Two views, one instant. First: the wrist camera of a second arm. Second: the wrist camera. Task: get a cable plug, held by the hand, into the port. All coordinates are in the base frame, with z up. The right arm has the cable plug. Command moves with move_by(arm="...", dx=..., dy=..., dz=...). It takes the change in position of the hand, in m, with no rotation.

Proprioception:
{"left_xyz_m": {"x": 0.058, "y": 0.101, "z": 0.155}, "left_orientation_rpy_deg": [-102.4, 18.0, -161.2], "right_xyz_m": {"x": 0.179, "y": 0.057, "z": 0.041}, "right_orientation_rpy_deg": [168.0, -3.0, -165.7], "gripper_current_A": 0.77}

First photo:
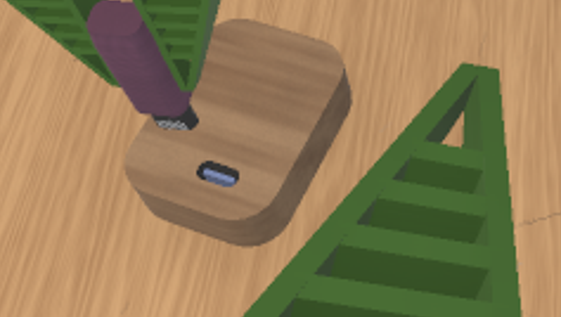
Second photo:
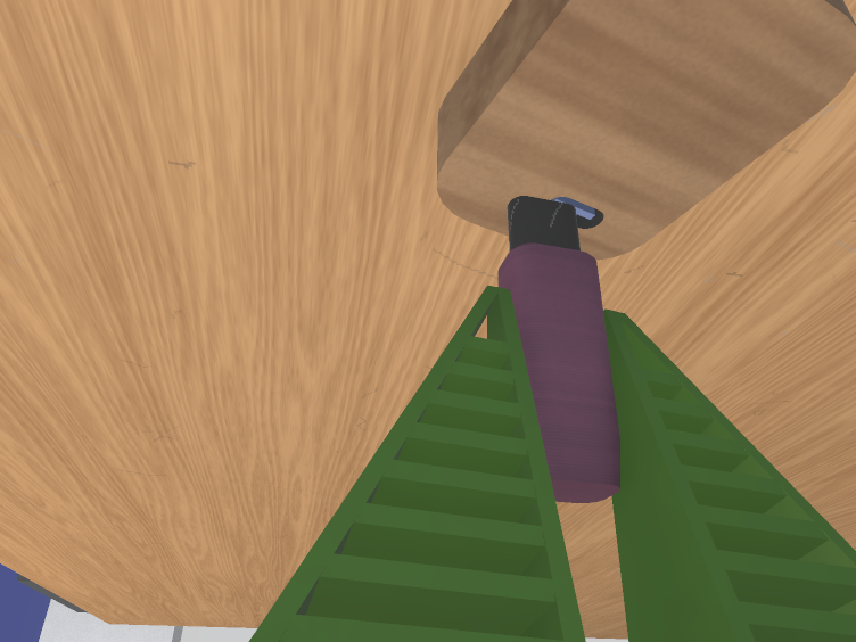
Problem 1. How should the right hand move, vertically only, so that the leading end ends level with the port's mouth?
move_by(arm="right", dx=0.000, dy=0.000, dz=-0.009)

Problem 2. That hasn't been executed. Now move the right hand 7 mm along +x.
move_by(arm="right", dx=0.007, dy=0.000, dz=0.000)
